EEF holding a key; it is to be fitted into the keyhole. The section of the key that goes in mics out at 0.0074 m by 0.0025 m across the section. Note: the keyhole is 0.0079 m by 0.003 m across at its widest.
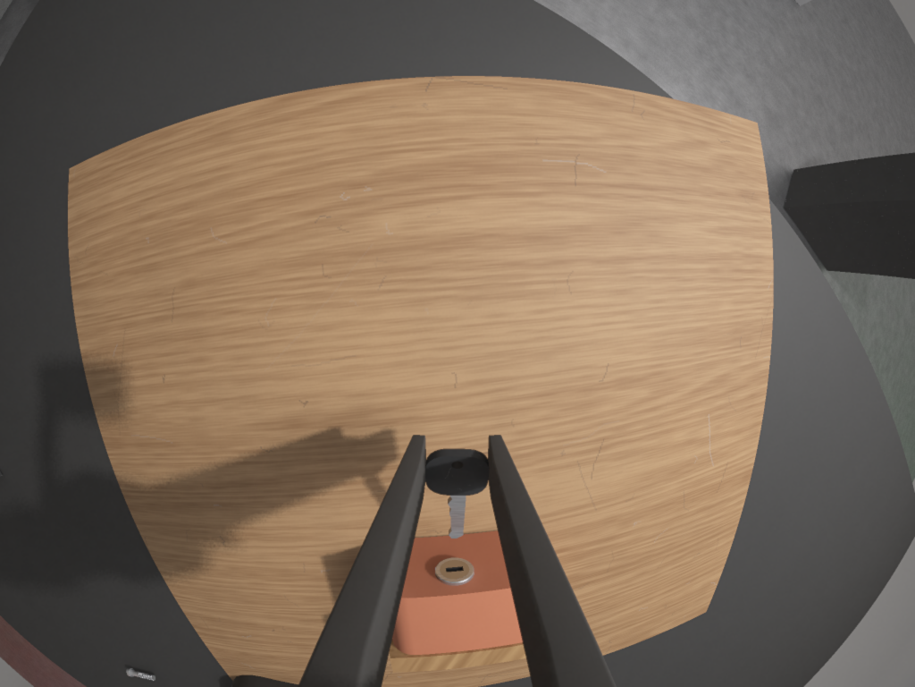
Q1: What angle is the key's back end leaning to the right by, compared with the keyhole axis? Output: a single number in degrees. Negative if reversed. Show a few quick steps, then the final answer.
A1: Tip at (454, 536)
50 mm back along its center line: (457, 461)
If it were straight, that would be at (452, 431)
The difference has a component of 4.5 px to the right
At about 2.81 px/mm, that's 4.5 / 2.81 = 1.6 mm
Its back end leans asin(1.6 / 50) = 2° that way, so its tip points to the left
So: 2

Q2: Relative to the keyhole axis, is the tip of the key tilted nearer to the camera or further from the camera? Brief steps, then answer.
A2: If it were straight, the key would be seen about 51° from end-on
It's seen about 30° from end-on
Its back end leans 51 - 30 = 21° nearer to the camera, so its tip points further from the camera
So: Further

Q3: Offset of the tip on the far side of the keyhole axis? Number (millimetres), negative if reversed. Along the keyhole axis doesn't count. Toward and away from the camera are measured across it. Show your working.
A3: Tip at (454, 536), keyhole at (454, 569)
Gap along the axis ≈ 19.6 mm
Pushed straight in, it lands at (454, 568)
Its miss has a component of 1.3 px further from the camera
Scale that way ≈ 1.44 px/mm
Offset = 1.3 / 1.44 = 0.9 mm
So: 0.9

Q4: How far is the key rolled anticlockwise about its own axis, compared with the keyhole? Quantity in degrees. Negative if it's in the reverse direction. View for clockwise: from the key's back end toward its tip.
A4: -7
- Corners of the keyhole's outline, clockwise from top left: (445, 568), (462, 566), (463, 570), (446, 572)
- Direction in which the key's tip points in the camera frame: [-0.03, 0.85, 0.53]
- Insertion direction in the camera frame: [0.01, 0.98, 0.18]
